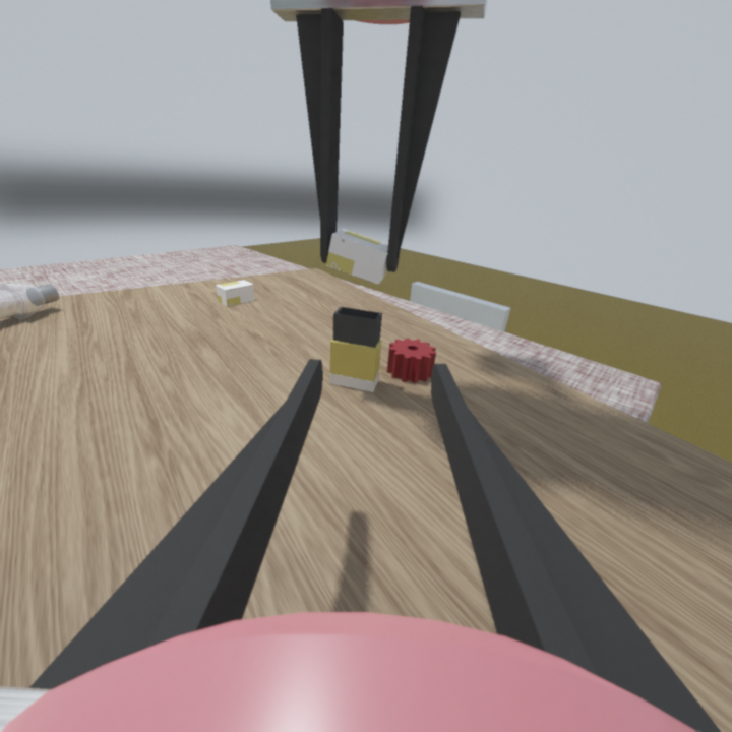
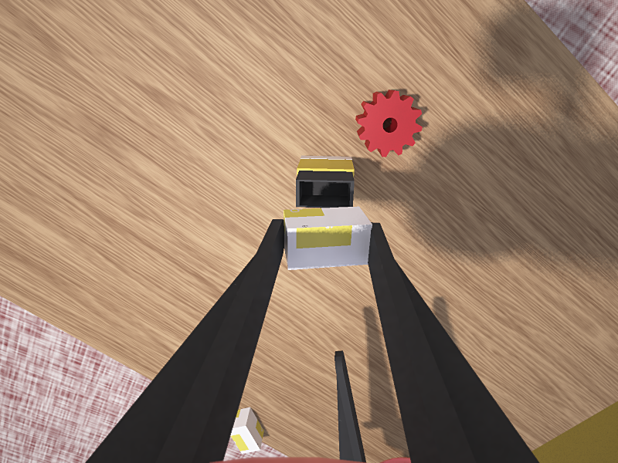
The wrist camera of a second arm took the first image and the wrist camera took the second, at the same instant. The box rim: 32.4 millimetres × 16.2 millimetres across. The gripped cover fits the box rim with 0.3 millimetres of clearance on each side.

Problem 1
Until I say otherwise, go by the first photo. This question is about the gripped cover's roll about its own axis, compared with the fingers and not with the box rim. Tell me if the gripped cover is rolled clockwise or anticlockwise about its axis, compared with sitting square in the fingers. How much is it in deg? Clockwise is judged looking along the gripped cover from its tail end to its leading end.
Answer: Clockwise, 0.2°
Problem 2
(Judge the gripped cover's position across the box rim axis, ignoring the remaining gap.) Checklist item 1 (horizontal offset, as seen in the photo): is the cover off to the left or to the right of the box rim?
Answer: Left
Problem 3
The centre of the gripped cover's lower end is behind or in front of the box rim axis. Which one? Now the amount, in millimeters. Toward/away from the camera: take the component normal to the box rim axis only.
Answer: In front, 5.9 mm
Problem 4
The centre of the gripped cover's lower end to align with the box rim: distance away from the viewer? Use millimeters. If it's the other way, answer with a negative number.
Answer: 5.9
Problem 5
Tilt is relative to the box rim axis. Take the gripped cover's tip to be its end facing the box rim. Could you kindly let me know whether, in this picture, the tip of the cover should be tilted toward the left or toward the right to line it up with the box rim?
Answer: The tip should be tilted toward the right.
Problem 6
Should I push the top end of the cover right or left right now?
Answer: Left
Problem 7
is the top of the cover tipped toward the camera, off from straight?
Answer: yes
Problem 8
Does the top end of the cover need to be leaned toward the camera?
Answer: No
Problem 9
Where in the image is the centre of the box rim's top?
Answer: (358, 313)
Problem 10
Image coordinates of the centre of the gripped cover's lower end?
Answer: (356, 271)
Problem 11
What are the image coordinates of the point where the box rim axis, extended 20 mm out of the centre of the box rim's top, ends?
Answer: (359, 285)
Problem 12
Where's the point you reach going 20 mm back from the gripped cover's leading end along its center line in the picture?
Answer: (364, 241)
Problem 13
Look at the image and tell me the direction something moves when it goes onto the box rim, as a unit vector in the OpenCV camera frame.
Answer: [-0.06, 0.88, 0.48]
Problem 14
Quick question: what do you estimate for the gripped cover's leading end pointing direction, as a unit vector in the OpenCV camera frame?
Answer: [-0.25, 0.80, 0.54]
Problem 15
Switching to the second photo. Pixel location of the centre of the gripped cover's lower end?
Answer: (321, 227)
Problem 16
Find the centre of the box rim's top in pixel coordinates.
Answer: (324, 194)
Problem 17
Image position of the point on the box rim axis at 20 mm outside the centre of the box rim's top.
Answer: (323, 206)
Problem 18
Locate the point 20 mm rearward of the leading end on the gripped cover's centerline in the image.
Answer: (329, 246)
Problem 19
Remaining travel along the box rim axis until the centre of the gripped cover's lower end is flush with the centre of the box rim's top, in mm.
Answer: 31.7 mm
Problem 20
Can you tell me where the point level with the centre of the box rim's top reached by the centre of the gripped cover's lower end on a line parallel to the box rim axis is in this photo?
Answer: (322, 204)
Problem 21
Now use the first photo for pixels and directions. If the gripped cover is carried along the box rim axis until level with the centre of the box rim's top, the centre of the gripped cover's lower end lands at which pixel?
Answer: (354, 315)
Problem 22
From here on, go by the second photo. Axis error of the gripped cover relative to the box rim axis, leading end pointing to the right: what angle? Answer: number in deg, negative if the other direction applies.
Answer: -11.8
